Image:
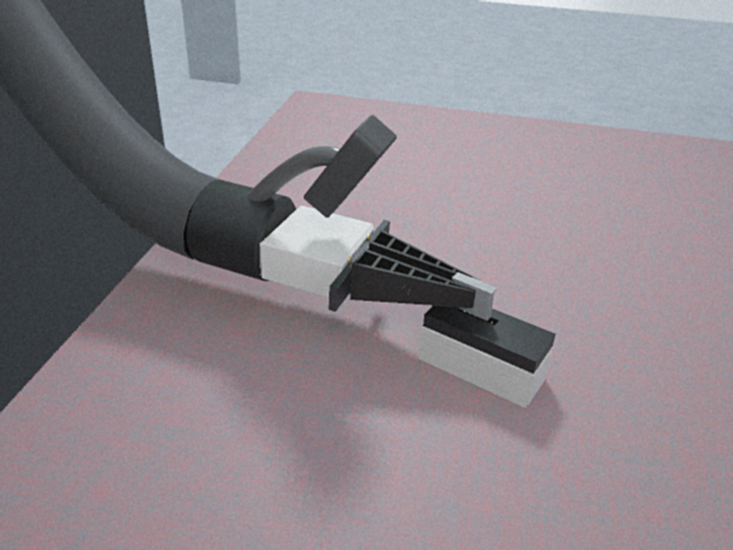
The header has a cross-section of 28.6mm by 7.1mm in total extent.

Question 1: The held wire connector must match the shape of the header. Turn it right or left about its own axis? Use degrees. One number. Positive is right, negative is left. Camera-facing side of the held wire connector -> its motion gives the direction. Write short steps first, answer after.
Across its bottom, its midline runs from (453, 302) to (489, 318)
Matched to the header, that would run from (453, 303) to (489, 317)
So it's rolled about 2° left
Final answer: 2

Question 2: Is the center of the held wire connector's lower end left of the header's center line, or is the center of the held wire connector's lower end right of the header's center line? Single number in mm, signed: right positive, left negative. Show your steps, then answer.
Bottom at (471, 310), header at (478, 315)
Gap along the axis ≈ 1.5 mm
Pushed straight in, it lands at (470, 312)
Its miss has a component of 8.0 px left
Scale that way ≈ 1.46 px/mm
Offset = 8.0 / 1.46 = 5.5 mm
Final answer: -5.5

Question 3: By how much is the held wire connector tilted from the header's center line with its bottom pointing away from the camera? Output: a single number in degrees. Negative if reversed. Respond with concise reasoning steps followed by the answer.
If it were straight, the held wire connector would be seen about 53° from end-on
It's seen about 51° from end-on
Its back end leans 53 - 51 = 2° toward the camera, so its bottom points away from the camera
Final answer: 2

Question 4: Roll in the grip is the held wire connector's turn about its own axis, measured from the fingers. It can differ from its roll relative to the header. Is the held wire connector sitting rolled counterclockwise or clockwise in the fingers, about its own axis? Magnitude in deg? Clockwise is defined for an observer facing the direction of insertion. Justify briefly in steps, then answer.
Across its bottom, its midline runs from (453, 302) to (489, 318)
Square in the fingers, that would run from (451, 305) to (491, 315)
So it's rolled about 14° clockwise
Final answer: clockwise, 14°
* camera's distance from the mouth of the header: 48.2 cm
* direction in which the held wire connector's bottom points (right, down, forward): [0.00, 0.81, 0.59]
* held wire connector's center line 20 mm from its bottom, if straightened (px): (474, 287)
